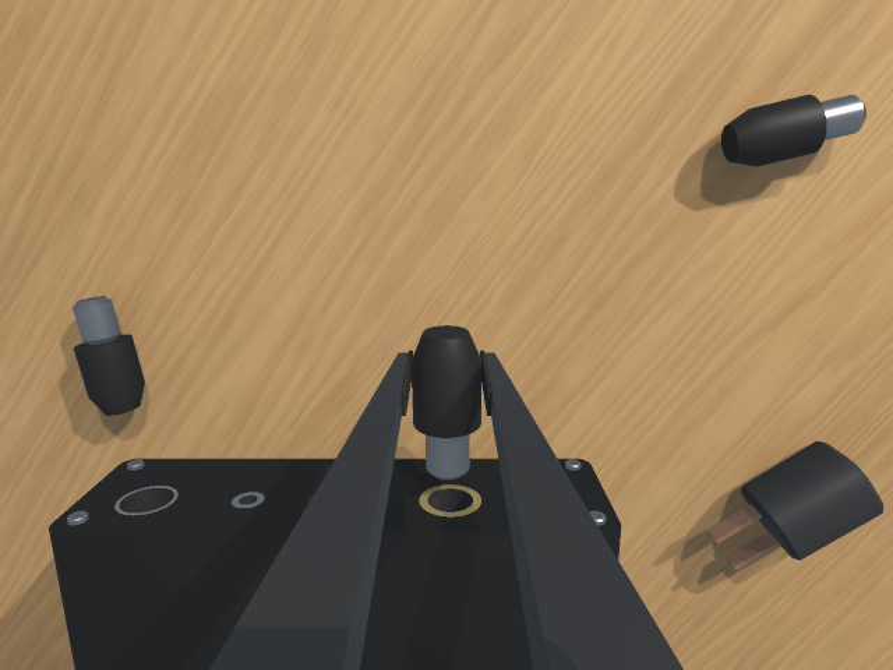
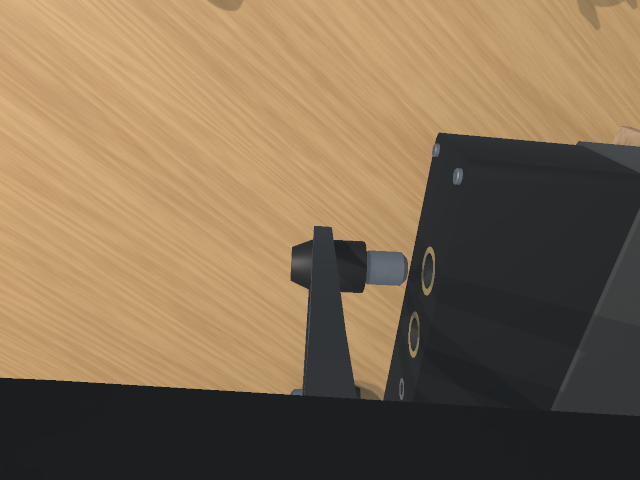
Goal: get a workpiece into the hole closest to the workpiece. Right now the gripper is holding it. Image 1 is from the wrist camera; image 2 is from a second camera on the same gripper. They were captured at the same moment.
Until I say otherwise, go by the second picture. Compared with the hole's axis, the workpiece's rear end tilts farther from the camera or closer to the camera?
closer

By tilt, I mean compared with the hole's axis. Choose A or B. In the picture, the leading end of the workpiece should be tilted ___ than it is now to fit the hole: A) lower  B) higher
A

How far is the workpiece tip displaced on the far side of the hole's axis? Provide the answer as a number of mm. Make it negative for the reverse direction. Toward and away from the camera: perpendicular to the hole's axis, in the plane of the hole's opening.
1.2

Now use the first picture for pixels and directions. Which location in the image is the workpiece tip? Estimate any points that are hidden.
(448, 472)

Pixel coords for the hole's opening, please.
(450, 500)

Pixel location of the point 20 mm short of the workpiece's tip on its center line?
(446, 399)

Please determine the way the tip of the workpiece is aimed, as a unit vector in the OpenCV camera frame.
[0.01, 0.95, 0.30]

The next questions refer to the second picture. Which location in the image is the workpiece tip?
(405, 269)

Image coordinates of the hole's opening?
(428, 271)

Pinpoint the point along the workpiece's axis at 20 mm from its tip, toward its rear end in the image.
(344, 266)

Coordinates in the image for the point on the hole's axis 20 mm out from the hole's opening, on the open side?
(367, 265)

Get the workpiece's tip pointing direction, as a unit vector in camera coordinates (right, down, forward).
[1.00, 0.05, 0.05]

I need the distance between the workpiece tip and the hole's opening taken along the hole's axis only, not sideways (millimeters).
7.3

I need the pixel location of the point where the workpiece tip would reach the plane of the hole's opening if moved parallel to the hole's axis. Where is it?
(427, 270)

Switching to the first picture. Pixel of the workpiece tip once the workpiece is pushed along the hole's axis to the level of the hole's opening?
(448, 498)
